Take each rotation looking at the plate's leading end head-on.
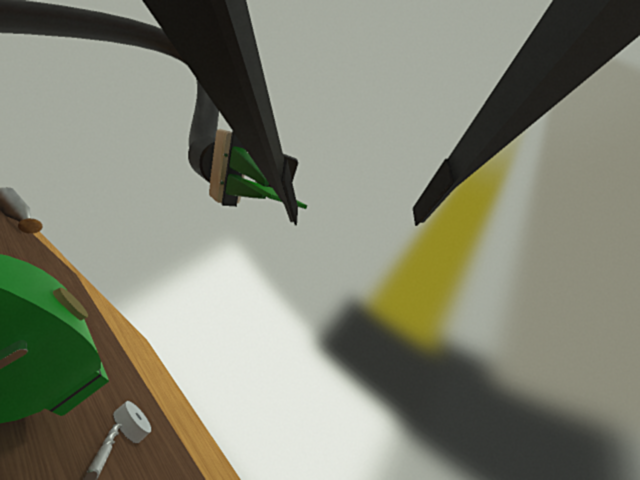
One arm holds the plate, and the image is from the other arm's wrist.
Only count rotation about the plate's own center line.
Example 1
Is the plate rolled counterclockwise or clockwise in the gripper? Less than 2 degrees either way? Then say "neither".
Clockwise
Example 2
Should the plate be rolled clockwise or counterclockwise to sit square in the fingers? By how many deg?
9 degrees counterclockwise
